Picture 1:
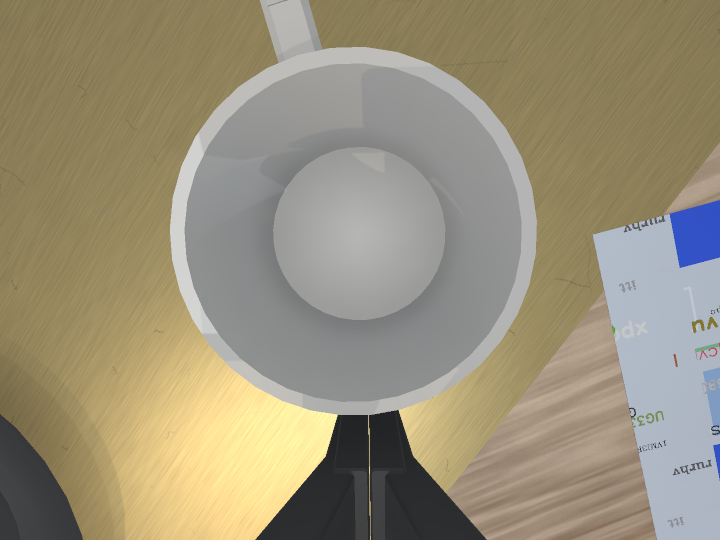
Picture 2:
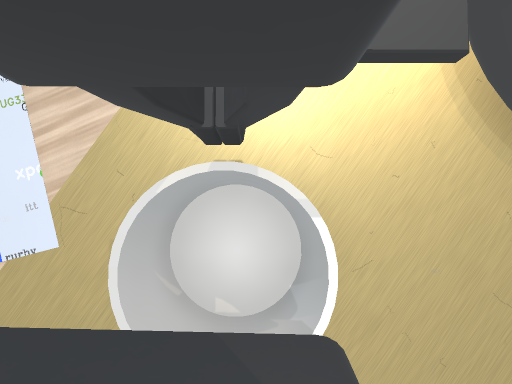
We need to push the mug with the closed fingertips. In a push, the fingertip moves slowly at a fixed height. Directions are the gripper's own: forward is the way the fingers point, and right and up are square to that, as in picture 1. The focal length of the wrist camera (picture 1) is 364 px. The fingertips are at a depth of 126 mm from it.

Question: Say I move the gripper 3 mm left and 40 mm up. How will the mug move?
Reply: It slides along with almost no turn.

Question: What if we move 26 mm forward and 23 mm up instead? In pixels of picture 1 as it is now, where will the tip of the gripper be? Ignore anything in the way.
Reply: (367, 344)

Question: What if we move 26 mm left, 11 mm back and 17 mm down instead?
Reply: (288, 501)

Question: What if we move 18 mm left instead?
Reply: (318, 433)

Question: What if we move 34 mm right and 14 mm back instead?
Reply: (480, 457)
